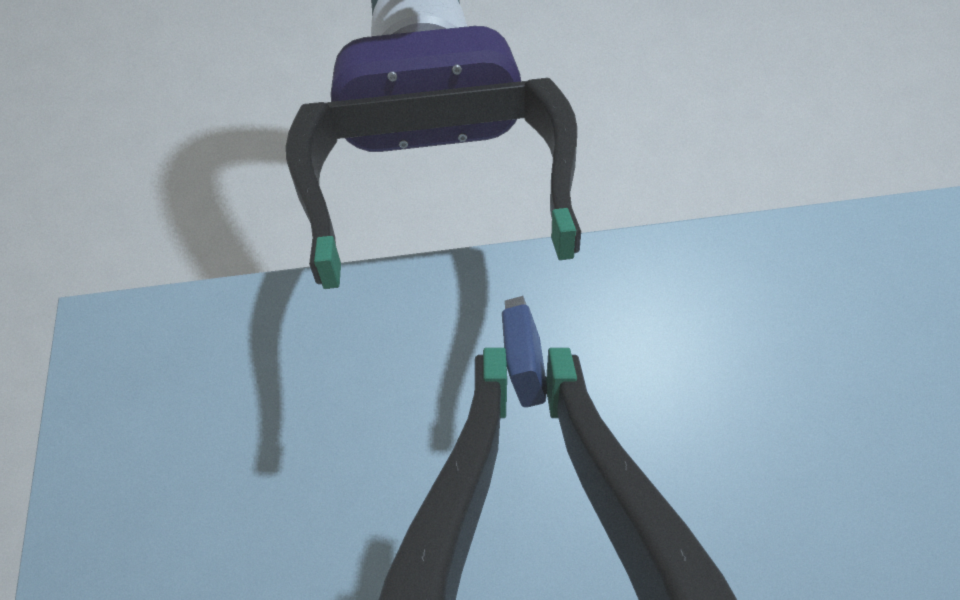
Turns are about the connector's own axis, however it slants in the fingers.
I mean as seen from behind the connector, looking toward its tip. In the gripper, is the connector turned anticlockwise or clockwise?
Anticlockwise

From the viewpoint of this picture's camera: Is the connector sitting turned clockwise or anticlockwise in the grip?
Anticlockwise
